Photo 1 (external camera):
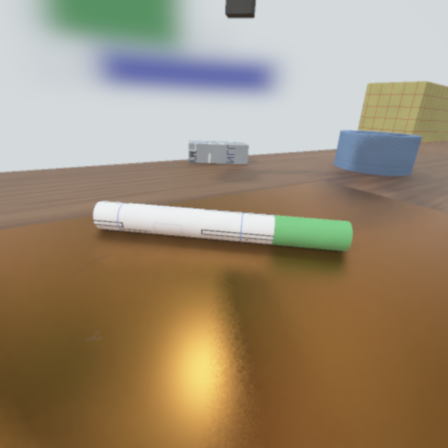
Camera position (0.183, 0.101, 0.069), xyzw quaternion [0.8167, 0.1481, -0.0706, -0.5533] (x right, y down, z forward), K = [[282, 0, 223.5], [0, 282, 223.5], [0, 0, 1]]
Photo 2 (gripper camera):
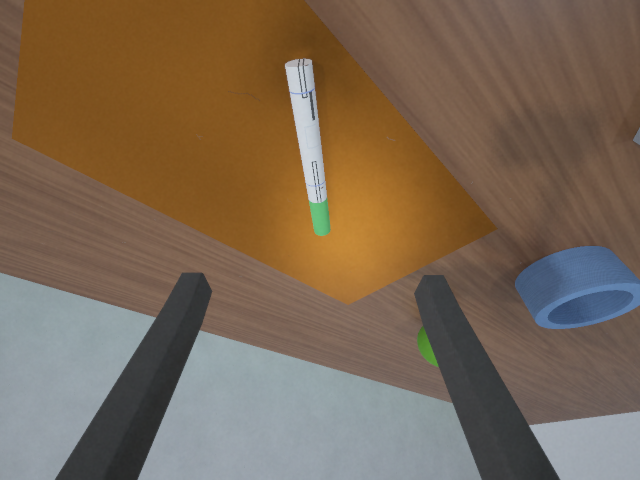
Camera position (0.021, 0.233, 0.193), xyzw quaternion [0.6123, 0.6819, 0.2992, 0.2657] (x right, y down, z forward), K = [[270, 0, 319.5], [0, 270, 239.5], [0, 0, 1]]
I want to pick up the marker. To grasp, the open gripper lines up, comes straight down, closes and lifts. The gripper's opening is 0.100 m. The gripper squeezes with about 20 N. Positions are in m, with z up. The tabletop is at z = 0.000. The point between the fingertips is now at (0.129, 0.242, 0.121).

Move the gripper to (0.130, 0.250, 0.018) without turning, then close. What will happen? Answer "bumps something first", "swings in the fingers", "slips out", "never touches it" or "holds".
never touches it

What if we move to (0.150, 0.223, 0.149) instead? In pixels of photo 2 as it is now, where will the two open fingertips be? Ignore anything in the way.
(155, 359) and (375, 360)

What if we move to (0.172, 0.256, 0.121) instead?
(246, 325) and (413, 326)

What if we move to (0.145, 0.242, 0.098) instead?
(224, 265) and (397, 267)

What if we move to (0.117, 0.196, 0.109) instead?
(105, 239) and (324, 242)

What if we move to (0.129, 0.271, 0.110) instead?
(273, 267) and (467, 269)

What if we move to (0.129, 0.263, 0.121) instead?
(253, 285) and (460, 287)

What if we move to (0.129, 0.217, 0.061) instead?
(192, 198) and (354, 201)
